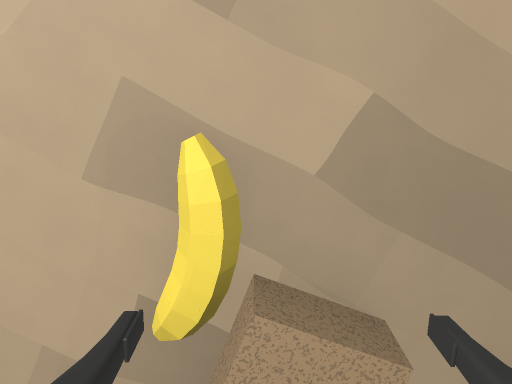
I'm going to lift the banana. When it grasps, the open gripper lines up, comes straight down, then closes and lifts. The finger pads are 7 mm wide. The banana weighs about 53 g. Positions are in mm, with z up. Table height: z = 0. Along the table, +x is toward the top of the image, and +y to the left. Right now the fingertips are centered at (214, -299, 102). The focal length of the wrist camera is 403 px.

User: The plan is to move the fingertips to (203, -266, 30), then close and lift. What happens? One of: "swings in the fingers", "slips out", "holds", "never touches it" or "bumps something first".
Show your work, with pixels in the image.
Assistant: Open fingertips: (116, 259) and (290, 262)
Their height above the table: 30 mm
Way in: clear.
Between the pads: nothing. They close 3 mm short of it.
Answer: never touches it

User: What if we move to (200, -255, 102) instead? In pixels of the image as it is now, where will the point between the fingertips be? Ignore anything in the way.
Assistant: (135, 365)

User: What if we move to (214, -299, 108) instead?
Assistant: (287, 333)

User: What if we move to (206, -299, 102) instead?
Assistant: (285, 347)
